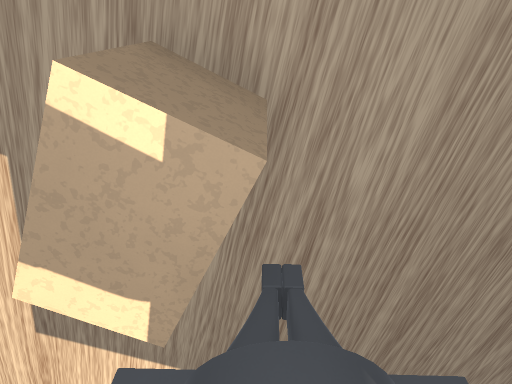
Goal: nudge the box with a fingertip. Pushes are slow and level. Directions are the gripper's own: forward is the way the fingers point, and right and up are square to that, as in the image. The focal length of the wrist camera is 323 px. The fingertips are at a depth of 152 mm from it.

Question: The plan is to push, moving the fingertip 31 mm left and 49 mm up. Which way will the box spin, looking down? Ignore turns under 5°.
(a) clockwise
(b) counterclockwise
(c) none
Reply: b
